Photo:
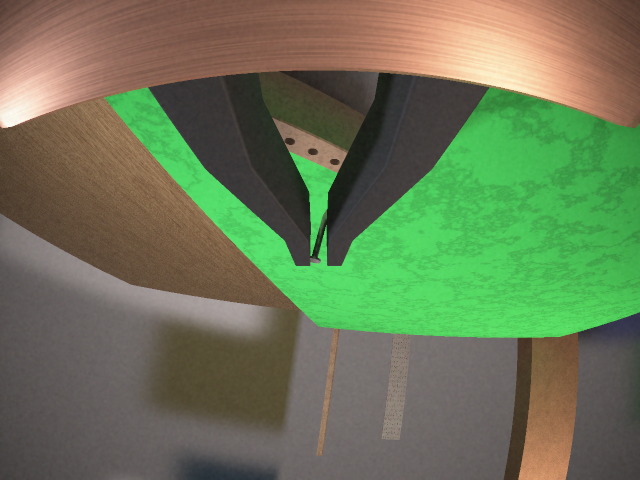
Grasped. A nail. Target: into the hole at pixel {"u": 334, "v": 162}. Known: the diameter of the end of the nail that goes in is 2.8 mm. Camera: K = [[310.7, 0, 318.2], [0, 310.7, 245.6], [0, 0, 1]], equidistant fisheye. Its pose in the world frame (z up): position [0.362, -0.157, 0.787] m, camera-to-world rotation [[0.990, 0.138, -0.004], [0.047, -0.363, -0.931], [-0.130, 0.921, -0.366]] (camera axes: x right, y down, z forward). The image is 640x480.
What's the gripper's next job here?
Swing the nail's rear end 6 deg right, pivoting on its tip. Shift the nail 10 mm towards the camera. Then guide it straight in.
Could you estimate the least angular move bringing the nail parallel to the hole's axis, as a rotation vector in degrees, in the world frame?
[0, 6, 0]
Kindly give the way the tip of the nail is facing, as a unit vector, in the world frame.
[0.11, 0.00, -0.99]
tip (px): x=327, y=208
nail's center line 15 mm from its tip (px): x=319, y=237
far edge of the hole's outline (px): x=334, y=165
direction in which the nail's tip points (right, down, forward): [0.24, -0.90, 0.36]
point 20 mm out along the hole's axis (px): x=330, y=198
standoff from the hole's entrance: 20 mm
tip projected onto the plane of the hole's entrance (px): x=332, y=173
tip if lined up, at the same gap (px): x=330, y=198
